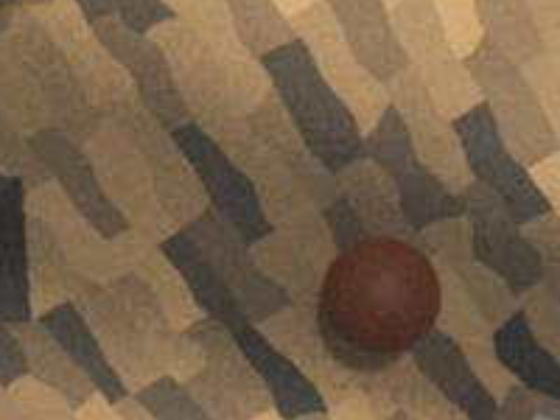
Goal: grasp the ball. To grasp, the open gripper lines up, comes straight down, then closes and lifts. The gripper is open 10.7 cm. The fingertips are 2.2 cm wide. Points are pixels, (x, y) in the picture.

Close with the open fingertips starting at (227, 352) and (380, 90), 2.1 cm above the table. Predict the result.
The fingers miss it, and close on air.
